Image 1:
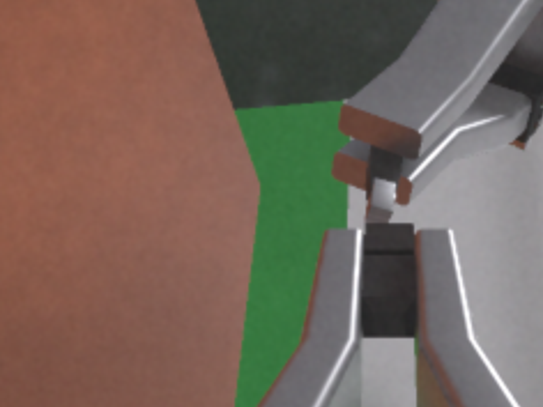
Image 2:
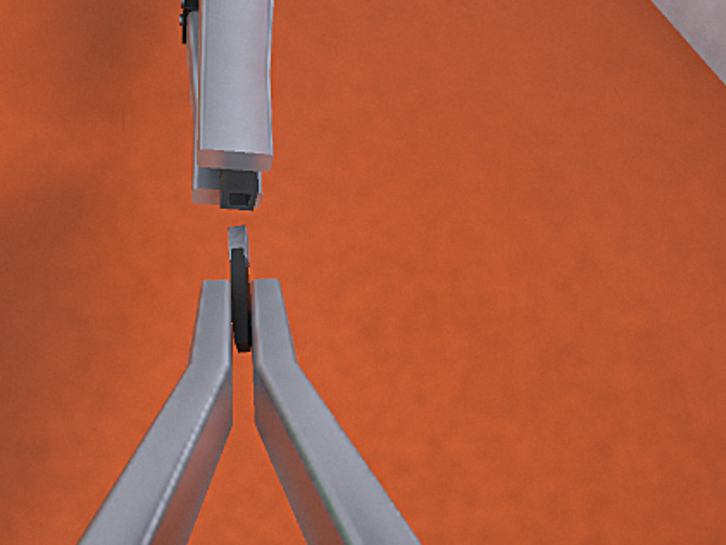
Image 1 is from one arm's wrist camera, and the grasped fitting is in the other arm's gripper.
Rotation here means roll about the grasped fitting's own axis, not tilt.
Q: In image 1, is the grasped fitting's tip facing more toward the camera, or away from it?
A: Toward
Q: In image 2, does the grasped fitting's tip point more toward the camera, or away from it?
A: Away
